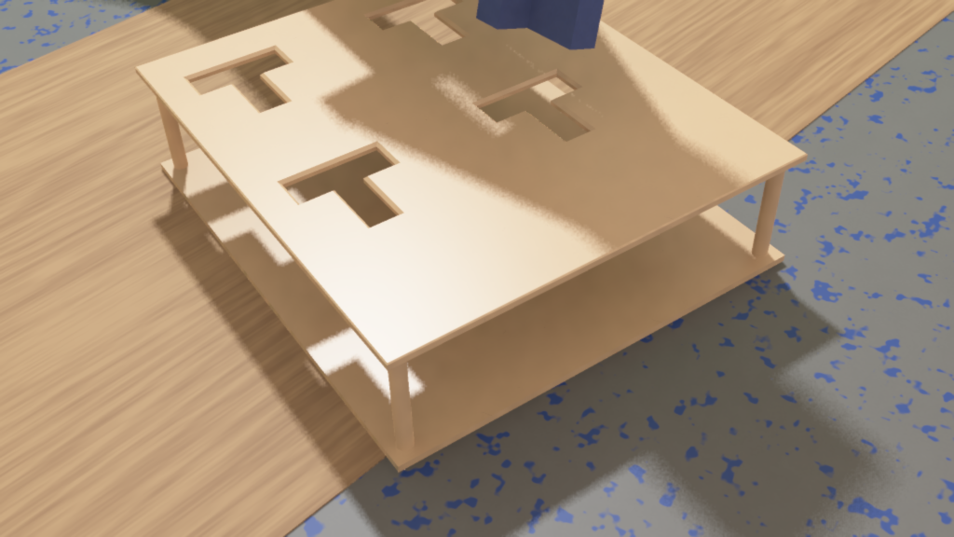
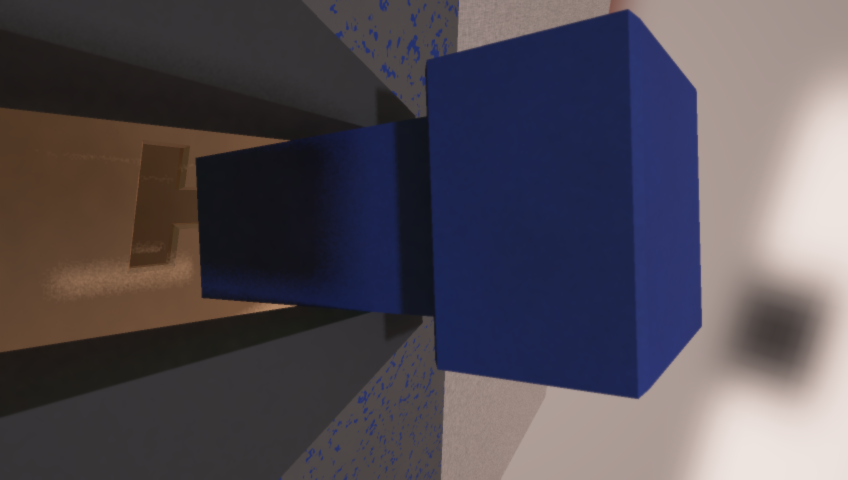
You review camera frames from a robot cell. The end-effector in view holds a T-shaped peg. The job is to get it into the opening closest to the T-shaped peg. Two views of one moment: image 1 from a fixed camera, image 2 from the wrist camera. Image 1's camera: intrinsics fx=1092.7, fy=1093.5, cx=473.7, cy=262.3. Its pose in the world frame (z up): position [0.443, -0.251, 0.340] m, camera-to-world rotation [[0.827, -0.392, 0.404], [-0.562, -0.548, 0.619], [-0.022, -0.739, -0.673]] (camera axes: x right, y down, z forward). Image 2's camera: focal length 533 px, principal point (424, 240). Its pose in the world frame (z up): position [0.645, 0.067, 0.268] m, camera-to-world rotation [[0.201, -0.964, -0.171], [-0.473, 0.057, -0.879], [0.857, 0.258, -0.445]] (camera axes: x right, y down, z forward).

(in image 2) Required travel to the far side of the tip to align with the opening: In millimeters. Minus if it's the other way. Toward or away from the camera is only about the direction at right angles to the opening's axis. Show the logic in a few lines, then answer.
Image 2: tip at (256, 226), opening at (193, 208)
Image 1: tip at (548, 32), opening at (547, 109)
Let g be the gap along the axis, d the offset away from image 2's camera, and s the offset downward in image 2
s ≈ -0.8 mm
In image 2 it looks 14.8 mm out along the axis: 0.65 g + 0.76 d = 14.8
In image 1 it looks 22.4 mm out along the axis: 0.83 g - 0.52 d - 0.21 s = 22.4
Solving: g = 25.4 mm, d = -2.2 mm
=> 2.2

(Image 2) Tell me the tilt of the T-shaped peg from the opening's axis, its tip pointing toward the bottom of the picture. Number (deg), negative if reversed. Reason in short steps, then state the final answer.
Tip at (256, 226)
50 mm back along its center line: (424, 219)
If it were straight, that would be at (433, 287)
The difference has a component of 59.6 px toward the top of the picture
At about 5.07 px/mm, that's 59.6 / 5.07 = 11.8 mm
Its tail end leans asin(11.8 / 50) = 14° that way, so its tip points toward the bottom of the picture
=> 14

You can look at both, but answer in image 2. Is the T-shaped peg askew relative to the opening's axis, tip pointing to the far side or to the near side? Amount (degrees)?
11 degrees to the far side
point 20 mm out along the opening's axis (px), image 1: (548, 53)
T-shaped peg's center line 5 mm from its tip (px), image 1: (551, 15)
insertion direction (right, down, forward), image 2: [-0.86, -0.26, 0.45]
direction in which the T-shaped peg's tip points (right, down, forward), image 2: [-0.82, 0.02, 0.57]
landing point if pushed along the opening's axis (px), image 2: (187, 203)
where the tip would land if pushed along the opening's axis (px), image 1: (546, 105)

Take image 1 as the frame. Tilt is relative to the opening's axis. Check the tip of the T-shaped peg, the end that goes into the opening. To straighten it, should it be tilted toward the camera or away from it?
Away from it

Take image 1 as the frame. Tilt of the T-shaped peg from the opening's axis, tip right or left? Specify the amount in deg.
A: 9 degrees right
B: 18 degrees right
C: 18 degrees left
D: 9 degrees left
D

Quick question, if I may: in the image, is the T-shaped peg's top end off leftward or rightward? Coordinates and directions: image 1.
It is off 9° rightward.
